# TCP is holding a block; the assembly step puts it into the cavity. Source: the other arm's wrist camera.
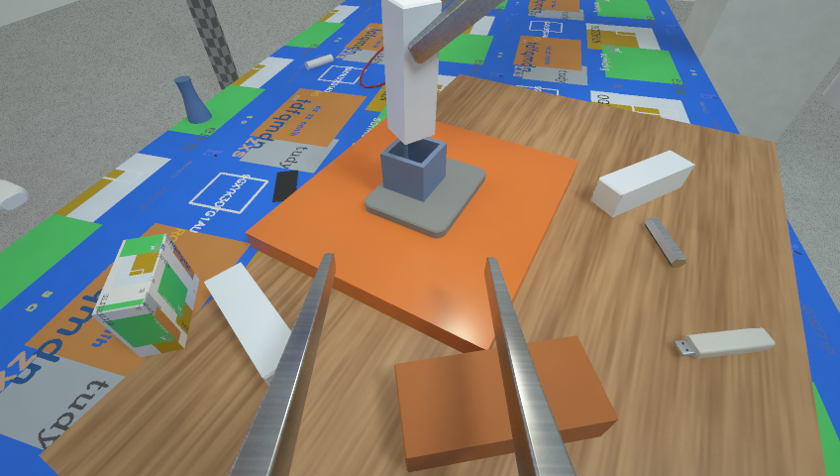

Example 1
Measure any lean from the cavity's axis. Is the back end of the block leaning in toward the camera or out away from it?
toward
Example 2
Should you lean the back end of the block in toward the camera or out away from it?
away
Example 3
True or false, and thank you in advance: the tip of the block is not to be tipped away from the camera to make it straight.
True
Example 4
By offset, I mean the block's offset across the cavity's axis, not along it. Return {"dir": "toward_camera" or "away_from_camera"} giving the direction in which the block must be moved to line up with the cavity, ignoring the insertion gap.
{"dir": "away_from_camera"}
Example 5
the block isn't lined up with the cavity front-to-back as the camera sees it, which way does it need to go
back, away from the camera
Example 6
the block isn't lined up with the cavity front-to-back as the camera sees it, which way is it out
forward, toward the camera
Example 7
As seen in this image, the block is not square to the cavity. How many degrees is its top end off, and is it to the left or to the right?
1.6 degrees, to the right
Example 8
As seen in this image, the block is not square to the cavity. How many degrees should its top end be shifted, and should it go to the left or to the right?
1.6 degrees, to the left
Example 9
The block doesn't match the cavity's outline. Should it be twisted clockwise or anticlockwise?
anticlockwise
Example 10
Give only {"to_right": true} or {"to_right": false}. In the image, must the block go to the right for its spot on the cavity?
{"to_right": true}
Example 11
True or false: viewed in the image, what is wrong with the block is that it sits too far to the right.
False
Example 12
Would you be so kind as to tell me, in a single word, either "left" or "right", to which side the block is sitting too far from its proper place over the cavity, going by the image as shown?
left
